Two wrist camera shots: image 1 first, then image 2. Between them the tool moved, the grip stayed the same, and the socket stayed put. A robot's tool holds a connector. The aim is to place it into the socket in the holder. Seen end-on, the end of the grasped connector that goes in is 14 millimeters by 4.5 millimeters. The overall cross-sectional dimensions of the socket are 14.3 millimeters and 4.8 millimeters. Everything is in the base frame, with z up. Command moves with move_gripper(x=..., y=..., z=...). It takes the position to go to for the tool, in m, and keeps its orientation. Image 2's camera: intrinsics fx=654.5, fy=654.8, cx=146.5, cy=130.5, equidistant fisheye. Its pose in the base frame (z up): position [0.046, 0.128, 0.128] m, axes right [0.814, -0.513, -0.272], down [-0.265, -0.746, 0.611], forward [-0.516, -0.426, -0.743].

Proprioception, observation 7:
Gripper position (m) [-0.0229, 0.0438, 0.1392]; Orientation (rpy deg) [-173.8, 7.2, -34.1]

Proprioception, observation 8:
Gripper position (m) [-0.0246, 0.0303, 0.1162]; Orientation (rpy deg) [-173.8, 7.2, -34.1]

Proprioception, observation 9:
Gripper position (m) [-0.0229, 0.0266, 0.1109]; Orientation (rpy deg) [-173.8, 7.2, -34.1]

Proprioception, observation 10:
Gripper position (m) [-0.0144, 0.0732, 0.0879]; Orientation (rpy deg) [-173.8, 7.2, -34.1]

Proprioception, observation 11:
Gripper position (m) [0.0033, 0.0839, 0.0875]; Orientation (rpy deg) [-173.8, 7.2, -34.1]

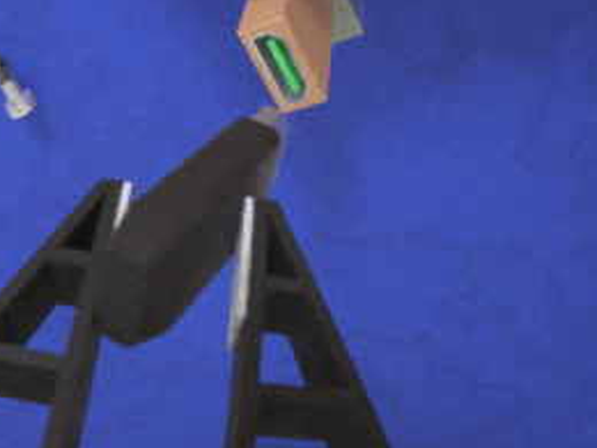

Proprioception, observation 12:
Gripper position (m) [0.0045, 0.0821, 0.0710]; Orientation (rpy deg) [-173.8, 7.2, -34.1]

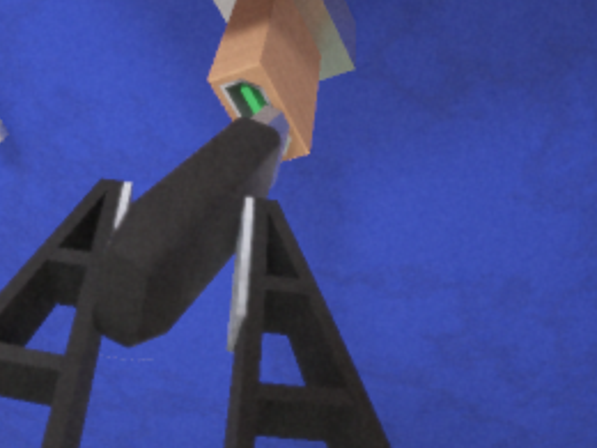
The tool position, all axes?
[0.0045, 0.0821, 0.0710]
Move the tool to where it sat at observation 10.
move_gripper(x=-0.0144, y=0.0732, z=0.0879)
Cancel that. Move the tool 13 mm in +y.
move_gripper(x=0.0045, y=0.0951, z=0.0710)
